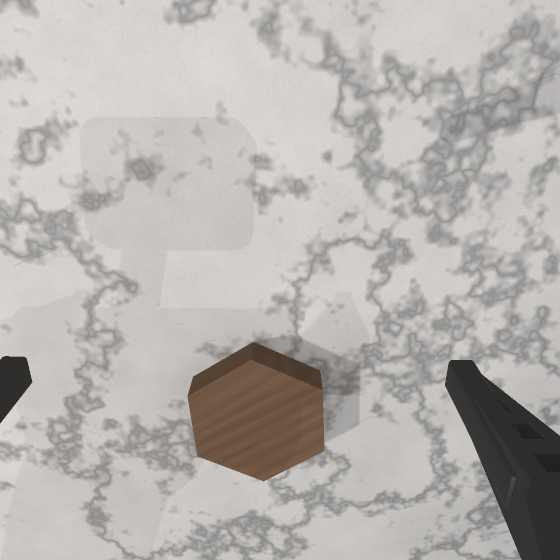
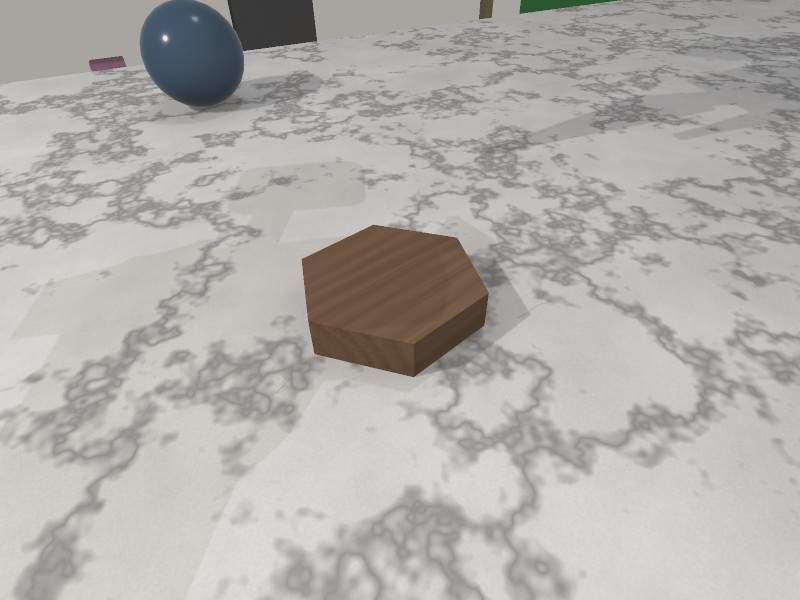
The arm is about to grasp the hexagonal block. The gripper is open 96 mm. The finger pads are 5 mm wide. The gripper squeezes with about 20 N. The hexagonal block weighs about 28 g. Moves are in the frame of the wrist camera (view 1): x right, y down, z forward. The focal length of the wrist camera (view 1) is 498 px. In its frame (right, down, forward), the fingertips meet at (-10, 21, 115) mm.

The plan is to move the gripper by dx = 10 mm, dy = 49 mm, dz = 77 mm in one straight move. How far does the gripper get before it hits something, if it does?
All the way
